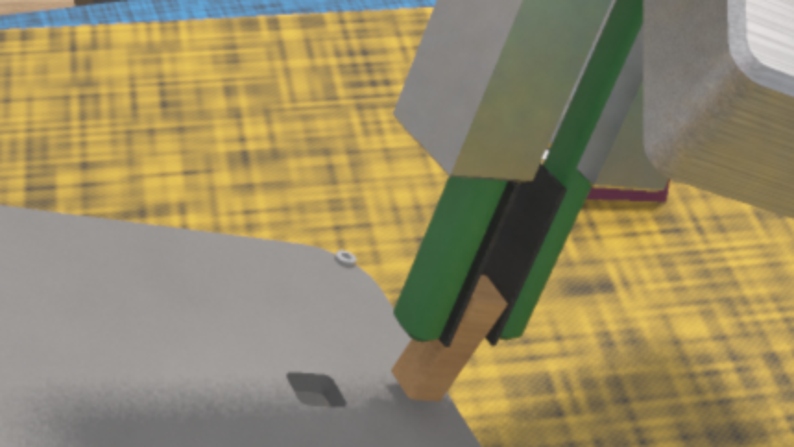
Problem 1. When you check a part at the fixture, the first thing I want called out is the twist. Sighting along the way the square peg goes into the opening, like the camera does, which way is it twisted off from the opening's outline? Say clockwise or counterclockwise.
counterclockwise
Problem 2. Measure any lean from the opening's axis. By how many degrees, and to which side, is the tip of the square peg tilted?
8° to the left
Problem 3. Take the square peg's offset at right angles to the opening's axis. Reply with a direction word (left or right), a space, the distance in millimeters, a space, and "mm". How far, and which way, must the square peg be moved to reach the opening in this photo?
left 16.5 mm
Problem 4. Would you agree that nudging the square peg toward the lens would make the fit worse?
No
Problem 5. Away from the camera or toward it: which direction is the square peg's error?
Away from the camera.
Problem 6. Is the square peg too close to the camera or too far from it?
Too far
